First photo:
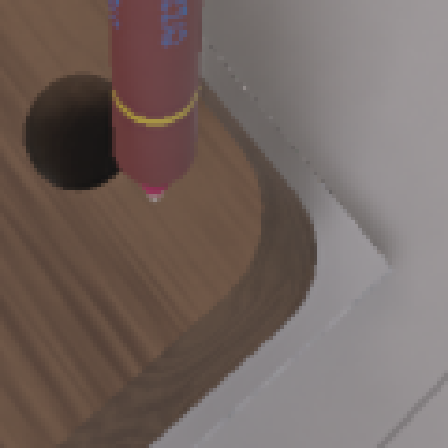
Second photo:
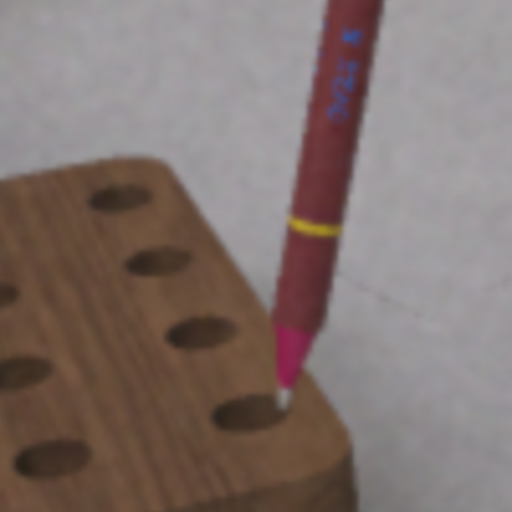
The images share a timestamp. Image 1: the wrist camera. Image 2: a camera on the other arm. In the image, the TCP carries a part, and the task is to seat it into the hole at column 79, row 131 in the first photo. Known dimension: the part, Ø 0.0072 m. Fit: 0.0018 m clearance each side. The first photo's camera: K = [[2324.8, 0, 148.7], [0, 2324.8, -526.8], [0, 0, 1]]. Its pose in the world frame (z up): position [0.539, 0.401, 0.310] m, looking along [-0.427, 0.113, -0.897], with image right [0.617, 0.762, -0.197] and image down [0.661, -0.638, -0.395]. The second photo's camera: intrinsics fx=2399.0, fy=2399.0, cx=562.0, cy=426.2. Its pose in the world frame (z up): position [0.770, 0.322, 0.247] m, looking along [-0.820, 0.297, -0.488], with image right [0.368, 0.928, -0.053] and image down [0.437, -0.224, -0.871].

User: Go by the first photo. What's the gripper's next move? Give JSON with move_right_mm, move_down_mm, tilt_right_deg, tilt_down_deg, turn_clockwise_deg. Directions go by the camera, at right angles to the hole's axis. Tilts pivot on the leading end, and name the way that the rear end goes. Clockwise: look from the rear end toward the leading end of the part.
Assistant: {"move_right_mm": -8.3, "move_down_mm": -6.8, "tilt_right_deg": -11, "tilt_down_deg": 14, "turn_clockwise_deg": 0}

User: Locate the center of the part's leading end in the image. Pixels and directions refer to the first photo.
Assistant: (154,197)

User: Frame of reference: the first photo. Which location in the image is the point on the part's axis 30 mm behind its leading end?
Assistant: (155,59)

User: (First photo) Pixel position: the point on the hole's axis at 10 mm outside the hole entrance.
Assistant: (55,116)

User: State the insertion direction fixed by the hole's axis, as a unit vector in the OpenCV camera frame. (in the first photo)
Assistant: [0.20, 0.40, 0.90]

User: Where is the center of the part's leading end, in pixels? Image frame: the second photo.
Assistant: (282,407)

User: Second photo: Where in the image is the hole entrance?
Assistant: (250,413)

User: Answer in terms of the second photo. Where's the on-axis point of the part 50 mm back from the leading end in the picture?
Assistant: (348,41)

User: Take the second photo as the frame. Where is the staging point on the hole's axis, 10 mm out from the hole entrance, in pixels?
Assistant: (241,349)

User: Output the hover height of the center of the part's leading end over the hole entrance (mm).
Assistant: 5.6 mm

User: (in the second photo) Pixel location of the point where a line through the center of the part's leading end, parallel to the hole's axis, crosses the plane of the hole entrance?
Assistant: (286,443)

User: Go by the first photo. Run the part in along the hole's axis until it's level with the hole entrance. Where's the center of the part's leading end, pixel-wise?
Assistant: (166,204)

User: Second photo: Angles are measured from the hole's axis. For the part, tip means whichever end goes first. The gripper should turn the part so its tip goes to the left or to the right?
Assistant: So the tip goes to the right.
